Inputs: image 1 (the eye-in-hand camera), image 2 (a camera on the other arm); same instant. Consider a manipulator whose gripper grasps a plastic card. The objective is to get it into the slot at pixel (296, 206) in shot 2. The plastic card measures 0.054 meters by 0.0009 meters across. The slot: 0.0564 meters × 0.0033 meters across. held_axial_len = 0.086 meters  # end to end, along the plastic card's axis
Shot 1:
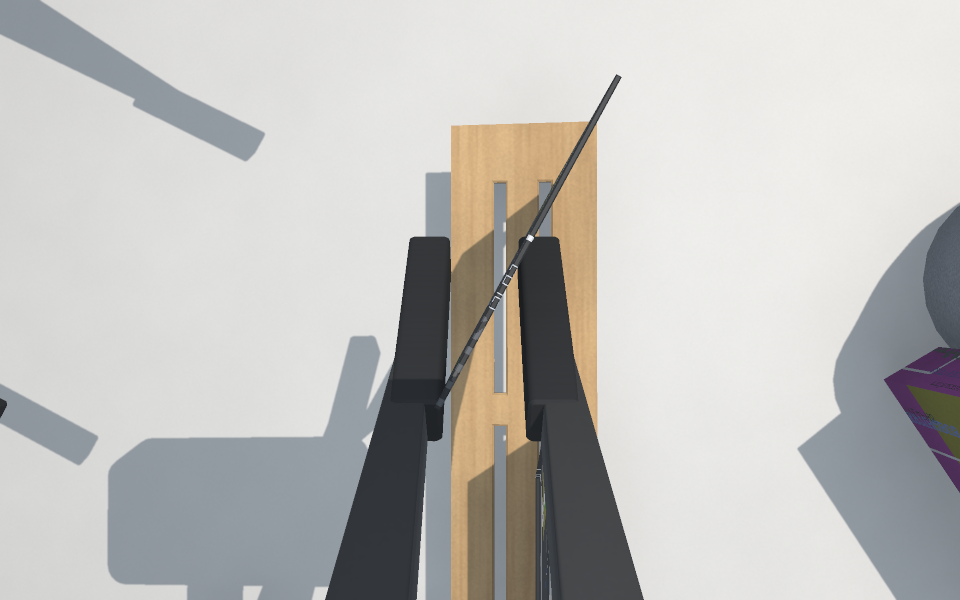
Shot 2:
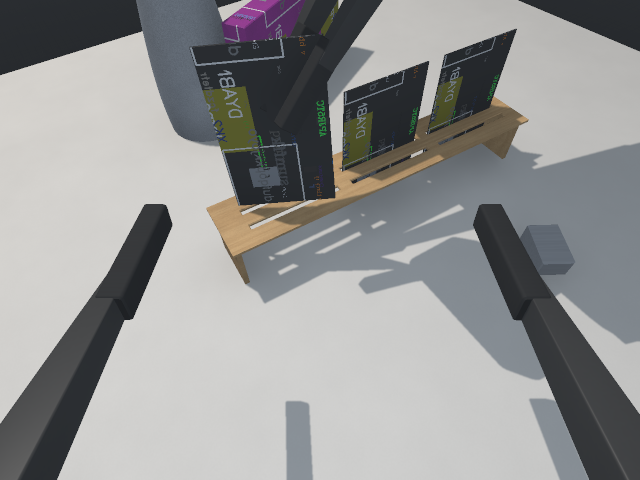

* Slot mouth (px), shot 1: (499, 287)
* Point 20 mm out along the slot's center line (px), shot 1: (492, 285)
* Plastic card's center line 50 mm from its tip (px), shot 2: (271, 121)

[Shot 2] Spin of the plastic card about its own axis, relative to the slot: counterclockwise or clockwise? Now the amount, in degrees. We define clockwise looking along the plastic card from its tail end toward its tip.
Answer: Clockwise, 29°

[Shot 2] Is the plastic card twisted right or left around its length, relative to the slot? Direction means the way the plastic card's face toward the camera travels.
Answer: Left

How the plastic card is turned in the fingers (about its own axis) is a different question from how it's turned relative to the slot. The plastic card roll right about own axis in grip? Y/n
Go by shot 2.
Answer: No

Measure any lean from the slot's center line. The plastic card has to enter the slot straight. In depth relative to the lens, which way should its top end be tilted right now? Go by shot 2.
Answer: Toward the lens

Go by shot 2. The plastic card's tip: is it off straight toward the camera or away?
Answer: Toward, by 6°.
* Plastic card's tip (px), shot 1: (508, 271)
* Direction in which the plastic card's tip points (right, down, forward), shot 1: [0.01, 0.01, 1.00]
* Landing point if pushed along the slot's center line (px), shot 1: (509, 272)

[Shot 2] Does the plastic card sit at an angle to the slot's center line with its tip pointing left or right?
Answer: Right

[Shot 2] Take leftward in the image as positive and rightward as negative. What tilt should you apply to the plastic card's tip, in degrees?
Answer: 3°
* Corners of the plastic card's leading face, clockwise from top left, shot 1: (553, 184), (556, 186), (462, 358), (459, 356)

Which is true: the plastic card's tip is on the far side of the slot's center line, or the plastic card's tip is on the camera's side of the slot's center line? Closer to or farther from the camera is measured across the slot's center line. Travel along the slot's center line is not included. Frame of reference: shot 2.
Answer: Far side

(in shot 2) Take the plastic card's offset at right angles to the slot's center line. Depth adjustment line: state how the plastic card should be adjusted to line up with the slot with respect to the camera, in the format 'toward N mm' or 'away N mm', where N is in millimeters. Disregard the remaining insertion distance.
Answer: toward 0.7 mm
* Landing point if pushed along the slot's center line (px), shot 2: (287, 206)
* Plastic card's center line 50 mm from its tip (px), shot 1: (516, 258)
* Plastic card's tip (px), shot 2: (286, 201)

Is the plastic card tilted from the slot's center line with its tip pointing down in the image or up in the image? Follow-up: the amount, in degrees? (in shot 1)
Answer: 0°
